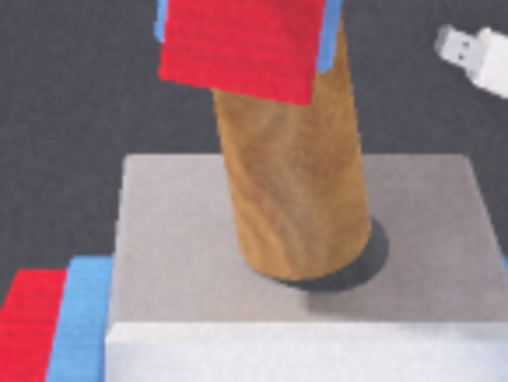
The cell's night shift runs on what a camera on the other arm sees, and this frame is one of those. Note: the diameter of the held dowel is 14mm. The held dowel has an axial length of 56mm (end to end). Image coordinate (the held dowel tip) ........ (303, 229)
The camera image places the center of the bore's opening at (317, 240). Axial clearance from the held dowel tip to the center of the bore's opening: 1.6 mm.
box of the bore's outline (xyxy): [246, 194, 389, 292]
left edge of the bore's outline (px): (246, 236)
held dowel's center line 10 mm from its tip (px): (290, 141)
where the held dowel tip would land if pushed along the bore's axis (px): (303, 243)
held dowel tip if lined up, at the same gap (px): (317, 226)
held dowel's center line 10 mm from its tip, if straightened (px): (304, 139)

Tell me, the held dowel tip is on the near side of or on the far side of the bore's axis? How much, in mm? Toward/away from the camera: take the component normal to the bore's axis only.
near side, 0.5 mm

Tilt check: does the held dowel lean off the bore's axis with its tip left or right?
right

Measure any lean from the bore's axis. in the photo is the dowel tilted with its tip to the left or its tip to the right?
right

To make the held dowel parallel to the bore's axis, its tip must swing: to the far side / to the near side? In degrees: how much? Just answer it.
near side, 1.4°
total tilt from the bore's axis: 8.4°
